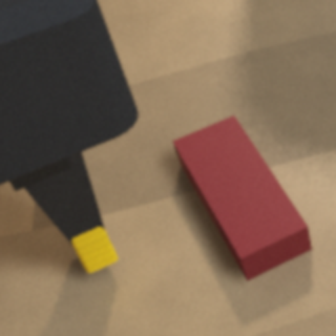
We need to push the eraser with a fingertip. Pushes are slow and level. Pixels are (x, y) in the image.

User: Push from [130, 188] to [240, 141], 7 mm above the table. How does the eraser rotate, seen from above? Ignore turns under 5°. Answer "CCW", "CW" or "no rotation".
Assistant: CW

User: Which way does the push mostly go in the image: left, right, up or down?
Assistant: right
